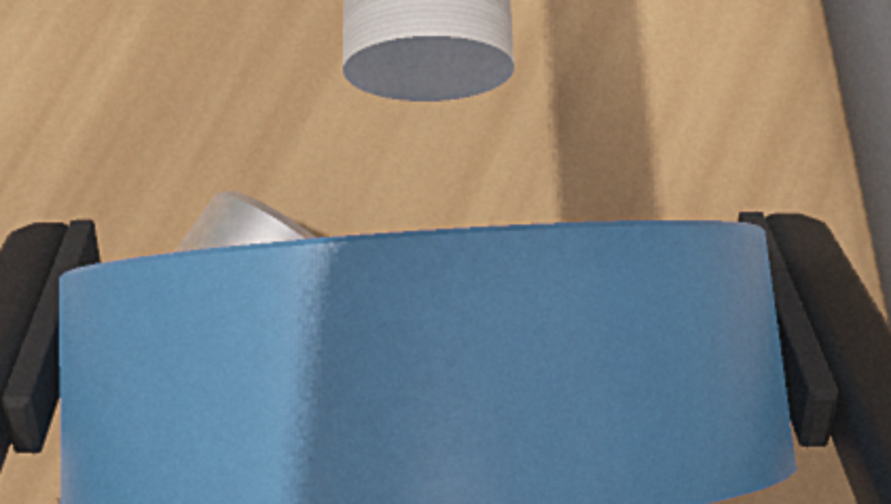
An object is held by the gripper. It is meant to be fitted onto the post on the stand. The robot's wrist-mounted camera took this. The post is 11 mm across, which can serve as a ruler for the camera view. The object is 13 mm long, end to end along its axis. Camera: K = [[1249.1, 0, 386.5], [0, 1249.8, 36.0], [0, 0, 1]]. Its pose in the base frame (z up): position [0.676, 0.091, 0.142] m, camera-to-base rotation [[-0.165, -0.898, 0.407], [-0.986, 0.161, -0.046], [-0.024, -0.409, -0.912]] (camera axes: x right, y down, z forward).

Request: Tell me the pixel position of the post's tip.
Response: (428, 70)

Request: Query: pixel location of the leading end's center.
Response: (411, 256)

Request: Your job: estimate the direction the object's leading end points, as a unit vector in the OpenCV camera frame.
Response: [-0.07, -0.97, 0.23]

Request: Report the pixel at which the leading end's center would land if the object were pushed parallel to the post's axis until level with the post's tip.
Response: (408, 89)

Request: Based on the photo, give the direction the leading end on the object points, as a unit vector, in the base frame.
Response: [0.98, -0.10, 0.19]

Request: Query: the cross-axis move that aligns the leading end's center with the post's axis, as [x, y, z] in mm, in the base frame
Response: [-0.2, -1.3, 3.3]

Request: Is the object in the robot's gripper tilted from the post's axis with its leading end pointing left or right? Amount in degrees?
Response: 3° left

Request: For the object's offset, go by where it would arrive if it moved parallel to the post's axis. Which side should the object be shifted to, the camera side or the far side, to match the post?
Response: The camera side, 3.3 mm.

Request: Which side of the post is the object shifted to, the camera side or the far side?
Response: The far side, 3.3 mm.

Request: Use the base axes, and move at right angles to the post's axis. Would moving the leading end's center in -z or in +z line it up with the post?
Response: +z

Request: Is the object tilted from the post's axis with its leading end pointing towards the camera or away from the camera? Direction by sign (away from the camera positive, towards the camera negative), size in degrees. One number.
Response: -11

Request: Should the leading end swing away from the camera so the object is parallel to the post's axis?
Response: yes

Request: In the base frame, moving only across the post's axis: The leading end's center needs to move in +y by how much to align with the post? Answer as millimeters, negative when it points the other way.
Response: -1.3
